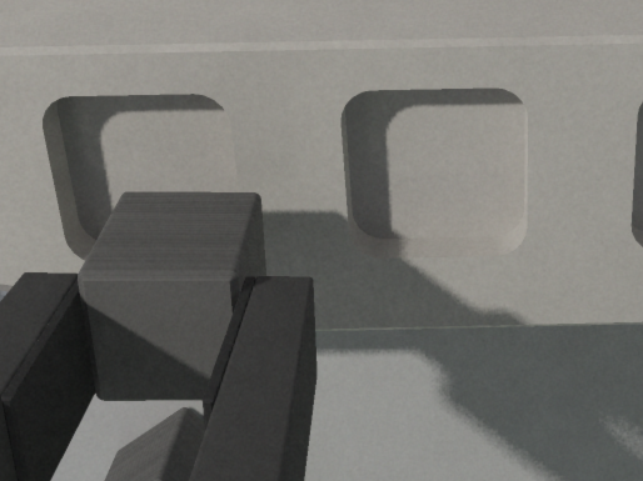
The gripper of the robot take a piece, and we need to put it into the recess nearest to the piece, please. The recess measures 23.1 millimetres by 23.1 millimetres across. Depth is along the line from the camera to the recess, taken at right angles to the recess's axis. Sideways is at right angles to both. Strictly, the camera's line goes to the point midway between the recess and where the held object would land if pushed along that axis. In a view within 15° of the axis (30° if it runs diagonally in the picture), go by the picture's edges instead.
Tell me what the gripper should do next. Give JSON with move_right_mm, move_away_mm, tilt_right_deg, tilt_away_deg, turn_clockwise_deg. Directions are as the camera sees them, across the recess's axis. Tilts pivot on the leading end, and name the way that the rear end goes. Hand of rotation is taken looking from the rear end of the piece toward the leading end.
{"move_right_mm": -9.4, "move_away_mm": -0.6, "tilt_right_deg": -2, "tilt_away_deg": 0, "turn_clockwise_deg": -2}

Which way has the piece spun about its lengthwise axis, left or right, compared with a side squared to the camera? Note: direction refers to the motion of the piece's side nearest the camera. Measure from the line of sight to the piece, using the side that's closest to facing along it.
Left
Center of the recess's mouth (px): [145, 182]
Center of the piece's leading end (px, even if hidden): [198, 249]
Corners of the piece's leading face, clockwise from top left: [129, 194], [255, 195], [262, 301], [143, 301]
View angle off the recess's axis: 28°
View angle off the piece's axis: 30°
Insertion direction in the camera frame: [-0.02, -0.44, 0.90]
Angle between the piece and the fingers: 2°
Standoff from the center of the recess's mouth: 8 mm
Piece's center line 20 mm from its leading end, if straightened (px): [158, 336]
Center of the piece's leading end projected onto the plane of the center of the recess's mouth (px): [211, 220]
